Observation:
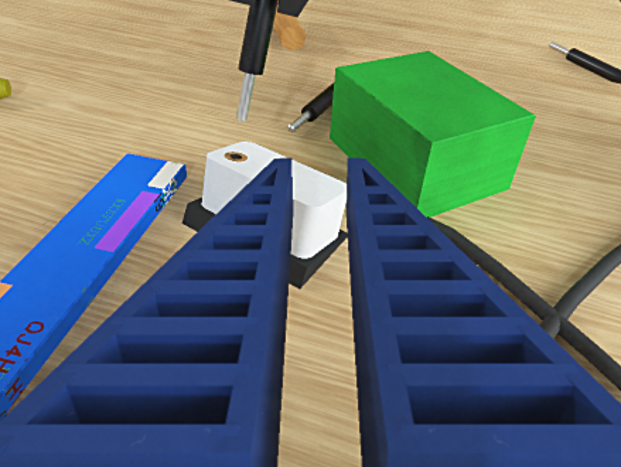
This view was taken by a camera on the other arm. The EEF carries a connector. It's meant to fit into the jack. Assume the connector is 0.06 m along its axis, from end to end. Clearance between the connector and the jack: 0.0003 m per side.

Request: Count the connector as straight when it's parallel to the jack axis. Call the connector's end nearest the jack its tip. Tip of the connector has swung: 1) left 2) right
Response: 1
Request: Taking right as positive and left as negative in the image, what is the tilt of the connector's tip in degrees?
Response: -3°
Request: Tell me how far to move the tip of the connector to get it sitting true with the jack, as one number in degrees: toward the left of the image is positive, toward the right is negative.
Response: -3°
